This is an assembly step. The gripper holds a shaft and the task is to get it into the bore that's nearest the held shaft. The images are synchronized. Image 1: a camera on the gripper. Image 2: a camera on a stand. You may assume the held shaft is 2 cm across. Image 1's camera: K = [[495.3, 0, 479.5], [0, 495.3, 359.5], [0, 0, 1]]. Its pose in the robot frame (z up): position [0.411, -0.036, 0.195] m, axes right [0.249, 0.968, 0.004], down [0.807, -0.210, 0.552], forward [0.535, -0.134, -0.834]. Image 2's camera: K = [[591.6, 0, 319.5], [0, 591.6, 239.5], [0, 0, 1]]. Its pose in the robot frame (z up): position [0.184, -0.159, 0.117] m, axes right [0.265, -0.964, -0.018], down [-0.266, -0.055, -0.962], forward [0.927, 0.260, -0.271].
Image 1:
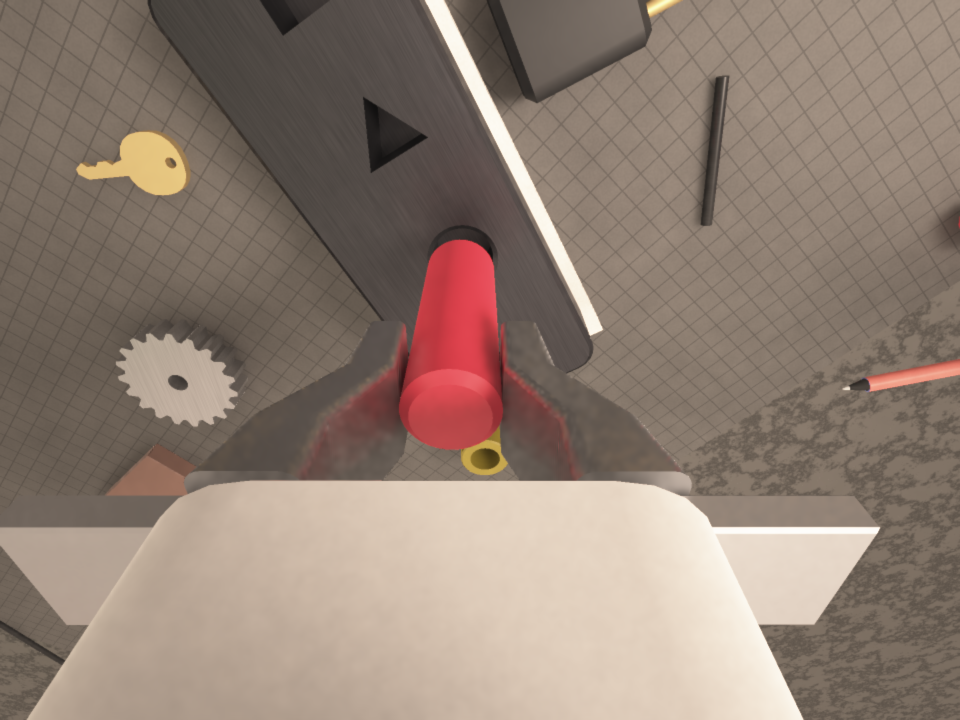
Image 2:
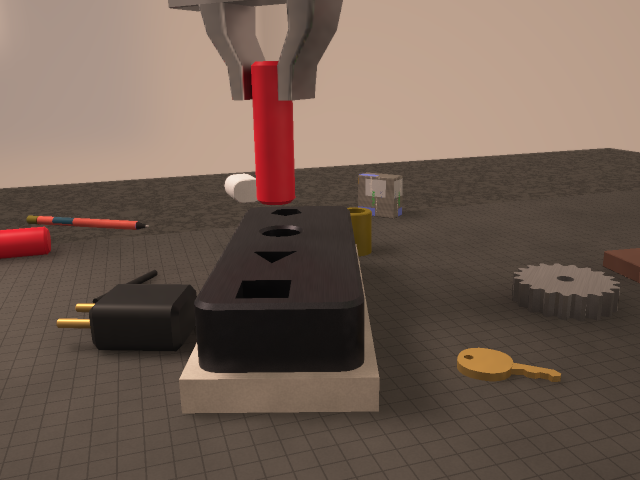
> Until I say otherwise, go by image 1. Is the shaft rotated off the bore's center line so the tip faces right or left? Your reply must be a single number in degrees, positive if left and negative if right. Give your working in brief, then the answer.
Tip at x=461, y=268
50 mm back along its center line: x=454, y=359
If it were straight, that would be at x=454, y=358
The difference has a component of 0.1 px right
At about 4.51 px/mm, that's 0.1 / 4.51 = 0.0 mm
Its back end leans asin(0.0 / 50) = 0° that way
So: 0
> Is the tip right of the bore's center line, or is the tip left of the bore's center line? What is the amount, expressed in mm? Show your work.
Tip at x=461, y=268, bore at x=462, y=259
Gap along the axis ≈ 16.4 mm
Pushed straight in, it lands at x=462, y=249
Its miss has a component of 1.2 px left
Scale that way ≈ 2.98 px/mm
Offset = 1.2 / 2.98 = 0.4 mm
So: Left, 0.4 mm
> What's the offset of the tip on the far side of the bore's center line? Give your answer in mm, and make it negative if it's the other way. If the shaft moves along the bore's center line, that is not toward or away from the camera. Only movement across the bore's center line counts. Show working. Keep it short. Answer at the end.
Image 1: tip at x=461, y=268, bore at x=462, y=259
Image 2: tip at x=276, y=202, bore at x=281, y=230
Let g be the gap along the axis, d the offset away from image 1's camera, and s the offset to the right in image 1
s ≈ -0.4 mm
In image 1 it looks 2.7 mm out along the axis: 0.38 g + 0.93 d = 2.7
In image 2 it looks 15.0 mm out along the axis: 0.97 g + 0.2 d + 0.16 s = 15.0
Solving: g = 16.3 mm, d = -3.8 mm
So: -3.8
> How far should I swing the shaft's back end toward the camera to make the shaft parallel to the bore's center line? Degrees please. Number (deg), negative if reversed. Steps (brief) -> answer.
Tip at x=461, y=268
50 mm back along its center line: x=454, y=359
If it were straight, that would be at x=454, y=358
The difference has a component of 1.0 px away from the camera
At about 3.76 px/mm, that's 1.0 / 3.76 = 0.3 mm
Its back end leans asin(0.3 / 50) = 0° that way
So: 0
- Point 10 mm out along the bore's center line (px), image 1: x=462, y=271
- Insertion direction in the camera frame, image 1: [0.00, -0.55, 0.83]
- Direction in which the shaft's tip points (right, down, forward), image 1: [0.00, -0.56, 0.83]
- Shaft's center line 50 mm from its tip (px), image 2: x=272, y=103
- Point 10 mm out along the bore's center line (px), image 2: x=280, y=212
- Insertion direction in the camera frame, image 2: [0.02, 0.96, 0.27]
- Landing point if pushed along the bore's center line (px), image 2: x=277, y=232
